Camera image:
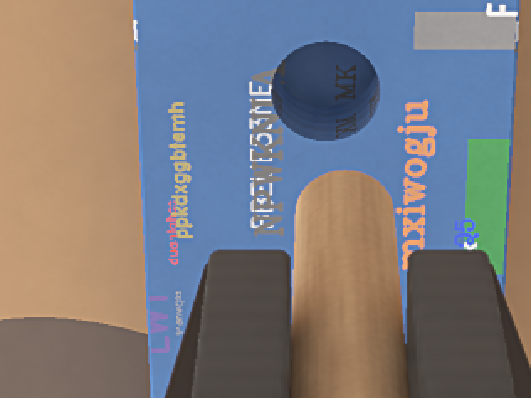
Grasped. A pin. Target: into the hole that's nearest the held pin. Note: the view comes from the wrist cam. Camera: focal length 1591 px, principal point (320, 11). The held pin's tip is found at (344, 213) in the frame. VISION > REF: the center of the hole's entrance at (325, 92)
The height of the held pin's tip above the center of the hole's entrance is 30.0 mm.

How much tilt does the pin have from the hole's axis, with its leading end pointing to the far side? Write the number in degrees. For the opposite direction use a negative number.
0

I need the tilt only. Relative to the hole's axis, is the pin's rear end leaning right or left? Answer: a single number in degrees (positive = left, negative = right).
0

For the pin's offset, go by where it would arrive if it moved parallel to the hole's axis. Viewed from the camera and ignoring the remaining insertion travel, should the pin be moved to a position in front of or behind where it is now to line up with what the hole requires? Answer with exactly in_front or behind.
behind

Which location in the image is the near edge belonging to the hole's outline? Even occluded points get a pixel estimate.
(325, 41)

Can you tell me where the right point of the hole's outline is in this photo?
(380, 91)

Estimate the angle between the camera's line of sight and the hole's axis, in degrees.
25°

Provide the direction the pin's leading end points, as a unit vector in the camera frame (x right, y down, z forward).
[0.00, -0.37, 0.93]

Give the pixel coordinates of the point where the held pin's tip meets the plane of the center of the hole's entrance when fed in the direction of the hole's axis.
(342, 87)

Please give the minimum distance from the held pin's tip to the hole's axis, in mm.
2.0 mm
